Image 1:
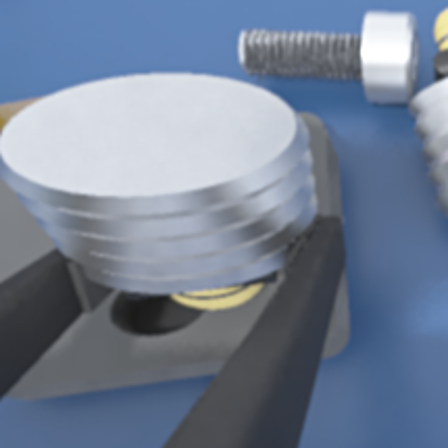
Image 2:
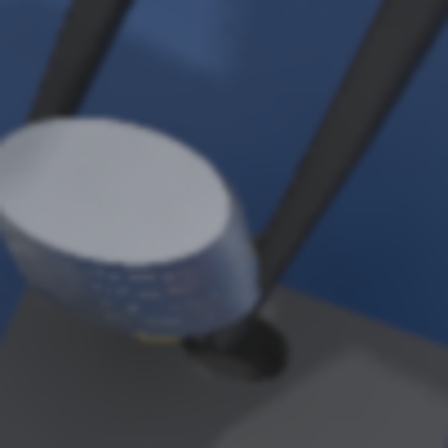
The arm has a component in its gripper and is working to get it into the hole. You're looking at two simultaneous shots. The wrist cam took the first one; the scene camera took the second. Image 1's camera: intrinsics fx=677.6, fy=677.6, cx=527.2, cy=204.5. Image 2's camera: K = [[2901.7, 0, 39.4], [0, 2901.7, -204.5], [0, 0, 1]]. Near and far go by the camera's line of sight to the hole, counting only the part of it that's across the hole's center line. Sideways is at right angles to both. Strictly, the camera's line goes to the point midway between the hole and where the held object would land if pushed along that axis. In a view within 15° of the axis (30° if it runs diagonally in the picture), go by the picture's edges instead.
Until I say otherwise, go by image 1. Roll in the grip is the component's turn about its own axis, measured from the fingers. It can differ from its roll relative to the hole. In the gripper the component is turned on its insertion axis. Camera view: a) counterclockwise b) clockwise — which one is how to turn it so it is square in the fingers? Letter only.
b
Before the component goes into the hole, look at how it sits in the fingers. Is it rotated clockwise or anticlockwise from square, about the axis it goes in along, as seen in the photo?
It's rotated anticlockwise from square.
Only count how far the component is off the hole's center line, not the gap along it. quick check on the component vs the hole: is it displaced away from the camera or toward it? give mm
toward the camera, 10 mm
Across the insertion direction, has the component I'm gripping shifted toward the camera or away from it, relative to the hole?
It has shifted toward the camera.
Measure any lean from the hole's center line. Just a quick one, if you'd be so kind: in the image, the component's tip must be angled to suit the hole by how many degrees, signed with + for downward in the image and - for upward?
-14°
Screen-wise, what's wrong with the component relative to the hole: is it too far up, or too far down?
It's too far up on the screen.
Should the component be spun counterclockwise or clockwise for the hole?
Clockwise
